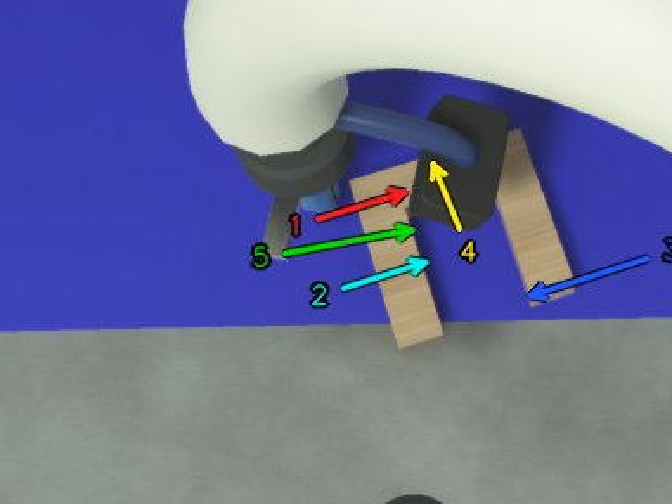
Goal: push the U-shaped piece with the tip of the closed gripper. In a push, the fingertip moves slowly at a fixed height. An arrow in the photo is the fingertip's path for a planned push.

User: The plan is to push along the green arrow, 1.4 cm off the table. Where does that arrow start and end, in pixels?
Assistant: From (284, 253) to (411, 229)

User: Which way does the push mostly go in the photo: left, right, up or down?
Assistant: right

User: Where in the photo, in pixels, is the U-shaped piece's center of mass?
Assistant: (457, 224)

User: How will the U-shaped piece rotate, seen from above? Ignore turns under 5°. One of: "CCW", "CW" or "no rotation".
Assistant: no rotation
